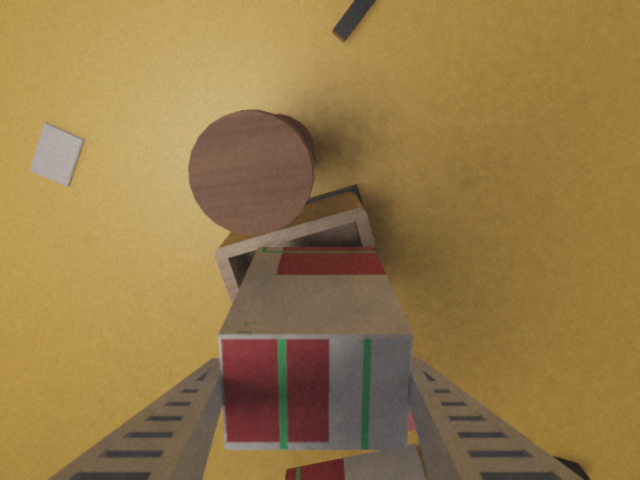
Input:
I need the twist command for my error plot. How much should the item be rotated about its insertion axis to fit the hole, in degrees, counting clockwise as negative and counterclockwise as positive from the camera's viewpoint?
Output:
16°
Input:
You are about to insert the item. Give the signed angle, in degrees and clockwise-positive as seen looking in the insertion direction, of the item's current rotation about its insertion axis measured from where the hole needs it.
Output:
+16°
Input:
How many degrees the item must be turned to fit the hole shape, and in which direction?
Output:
16° counterclockwise
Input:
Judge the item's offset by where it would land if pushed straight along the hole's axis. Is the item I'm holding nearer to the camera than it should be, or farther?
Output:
It's nearer than it should be.
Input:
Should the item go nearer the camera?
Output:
No
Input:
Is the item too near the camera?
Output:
Yes
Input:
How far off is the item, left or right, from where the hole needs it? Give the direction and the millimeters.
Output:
4.4 mm right
